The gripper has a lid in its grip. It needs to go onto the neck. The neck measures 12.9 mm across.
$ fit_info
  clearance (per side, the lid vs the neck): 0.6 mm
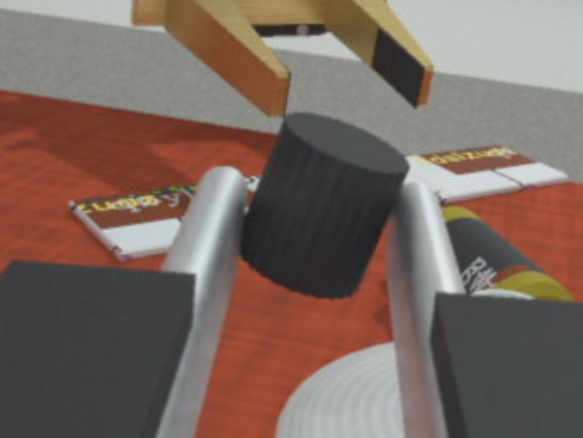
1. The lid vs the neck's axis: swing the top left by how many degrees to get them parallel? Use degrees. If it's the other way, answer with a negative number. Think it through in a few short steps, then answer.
Leading end at (297, 262)
10 mm back along its center line: (323, 199)
If it were straight, that would be at (304, 195)
The difference has a component of 19.8 px right
At about 7.17 px/mm, that's 19.8 / 7.17 = 2.8 mm
Its top leans asin(2.8 / 10) = 16° that way, so its leading end points left
=> 16
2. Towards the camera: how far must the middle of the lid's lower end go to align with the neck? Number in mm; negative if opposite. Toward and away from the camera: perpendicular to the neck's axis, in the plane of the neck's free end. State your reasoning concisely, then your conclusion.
Leading end at (297, 262), neck at (508, 309)
Gap along the axis ≈ 3.9 mm
Pushed straight on, it lands at (295, 287)
Its miss has a component of 6.2 px towards the camera
Scale that way ≈ 3.16 px/mm
Offset = 6.2 / 3.16 = 2.0 mm
=> -2.0
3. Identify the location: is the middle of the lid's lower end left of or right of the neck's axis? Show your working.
Leading end at (297, 262), neck at (508, 309)
Gap along the axis ≈ 3.9 mm
Pushed straight on, it lands at (295, 287)
Its miss has a component of 213.7 px left
Scale that way ≈ 7.05 px/mm
Offset = 213.7 / 7.05 = 30.3 mm
=> left
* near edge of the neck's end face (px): (510, 330)
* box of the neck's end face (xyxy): [463, 288, 553, 331]
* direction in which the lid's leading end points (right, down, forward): [-0.38, 0.91, 0.15]
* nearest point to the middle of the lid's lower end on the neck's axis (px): (511, 283)
